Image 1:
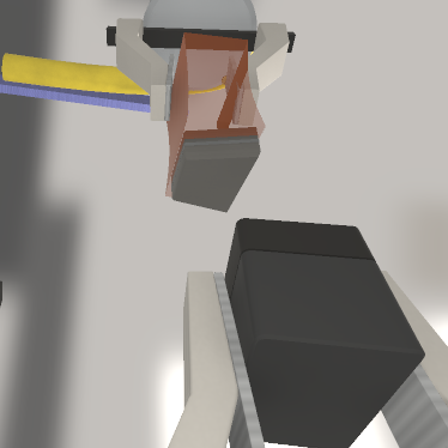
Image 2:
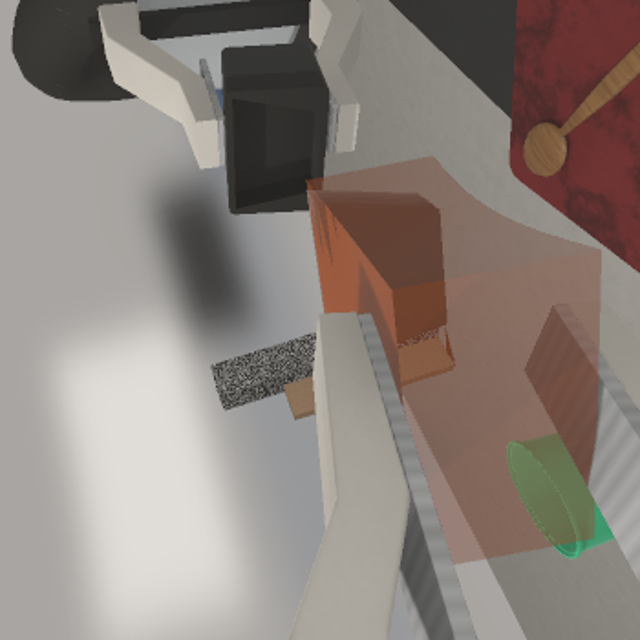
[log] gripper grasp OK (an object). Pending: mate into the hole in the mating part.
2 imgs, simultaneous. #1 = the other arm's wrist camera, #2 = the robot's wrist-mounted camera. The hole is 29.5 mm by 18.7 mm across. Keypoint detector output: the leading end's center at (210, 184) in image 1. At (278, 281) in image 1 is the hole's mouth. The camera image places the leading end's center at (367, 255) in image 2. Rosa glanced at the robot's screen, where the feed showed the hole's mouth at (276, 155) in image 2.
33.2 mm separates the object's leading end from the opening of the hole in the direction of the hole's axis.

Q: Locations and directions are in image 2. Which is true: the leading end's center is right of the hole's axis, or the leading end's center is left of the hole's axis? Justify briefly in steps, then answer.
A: Leading end at (367, 255), hole at (276, 155)
Gap along the axis ≈ 33.2 mm
Pushed straight in, it lands at (331, 153)
Its miss has a component of 54.2 px right
Scale that way ≈ 4.55 px/mm
Offset = 54.2 / 4.55 = 11.9 mm
Answer: right
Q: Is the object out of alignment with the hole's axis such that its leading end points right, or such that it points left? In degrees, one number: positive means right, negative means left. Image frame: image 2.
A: -8
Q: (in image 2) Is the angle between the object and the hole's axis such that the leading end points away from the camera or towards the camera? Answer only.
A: away
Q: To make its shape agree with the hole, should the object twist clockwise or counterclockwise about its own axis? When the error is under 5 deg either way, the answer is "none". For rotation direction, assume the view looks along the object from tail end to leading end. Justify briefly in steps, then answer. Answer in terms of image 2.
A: Across its leading end, its midline runs from (318, 264) to (416, 245)
Matched to the hole, that would run from (318, 259) to (416, 251)
So it's rolled about 7° counterclockwise
Answer: clockwise
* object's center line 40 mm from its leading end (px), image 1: (202, 89)
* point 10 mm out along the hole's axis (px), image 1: (270, 246)
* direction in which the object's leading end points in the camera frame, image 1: [-0.05, 0.81, -0.58]
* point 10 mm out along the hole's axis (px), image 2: (281, 181)
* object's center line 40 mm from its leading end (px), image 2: (484, 402)
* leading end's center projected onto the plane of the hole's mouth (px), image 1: (217, 276)
